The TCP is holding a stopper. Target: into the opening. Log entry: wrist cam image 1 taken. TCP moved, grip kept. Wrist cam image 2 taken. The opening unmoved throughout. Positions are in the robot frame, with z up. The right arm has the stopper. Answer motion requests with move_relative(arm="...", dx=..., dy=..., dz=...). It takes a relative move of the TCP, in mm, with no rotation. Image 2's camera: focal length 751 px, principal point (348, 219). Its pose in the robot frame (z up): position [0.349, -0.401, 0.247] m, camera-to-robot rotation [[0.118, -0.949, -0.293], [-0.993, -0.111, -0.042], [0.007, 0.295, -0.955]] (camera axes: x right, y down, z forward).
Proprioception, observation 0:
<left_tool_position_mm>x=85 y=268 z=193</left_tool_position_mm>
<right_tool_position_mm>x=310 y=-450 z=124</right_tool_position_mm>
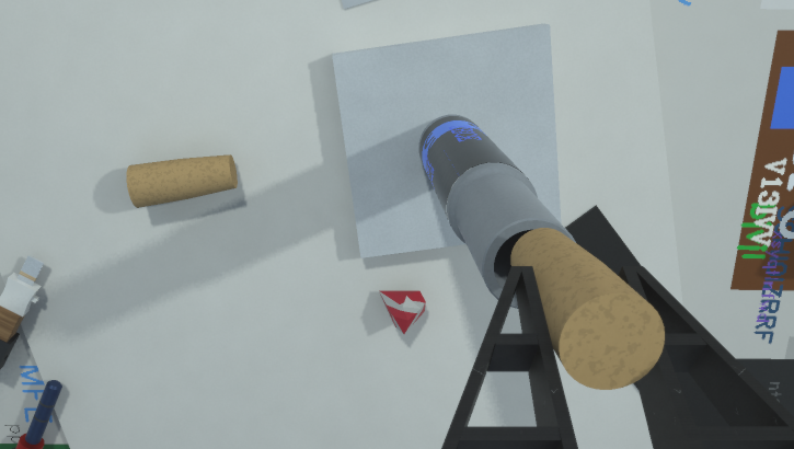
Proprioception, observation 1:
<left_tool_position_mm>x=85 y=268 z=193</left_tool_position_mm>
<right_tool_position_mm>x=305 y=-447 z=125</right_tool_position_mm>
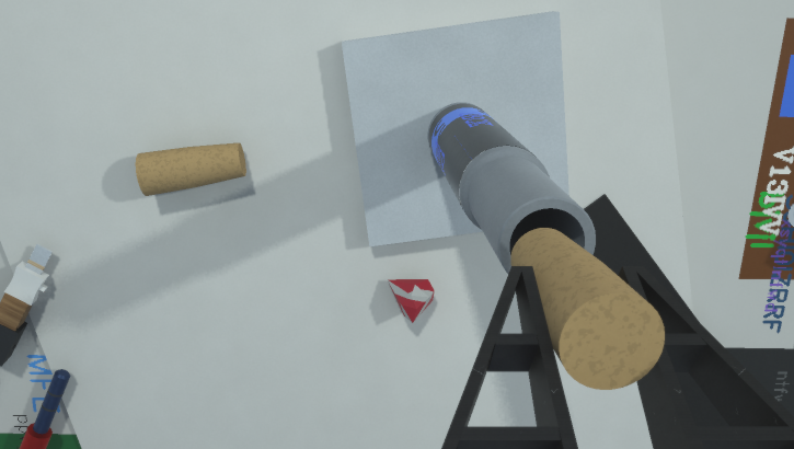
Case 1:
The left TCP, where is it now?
x=85 y=268 z=193
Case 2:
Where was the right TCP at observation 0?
x=310 y=-450 z=124
